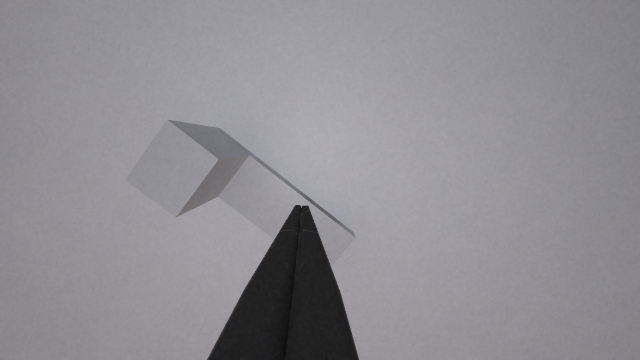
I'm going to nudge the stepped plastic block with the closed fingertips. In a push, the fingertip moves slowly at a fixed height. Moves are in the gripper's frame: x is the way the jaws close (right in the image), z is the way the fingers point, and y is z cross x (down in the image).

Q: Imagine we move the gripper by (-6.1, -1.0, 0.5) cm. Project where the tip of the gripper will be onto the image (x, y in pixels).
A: (184, 191)

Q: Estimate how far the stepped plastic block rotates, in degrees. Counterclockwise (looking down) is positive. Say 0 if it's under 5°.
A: 0
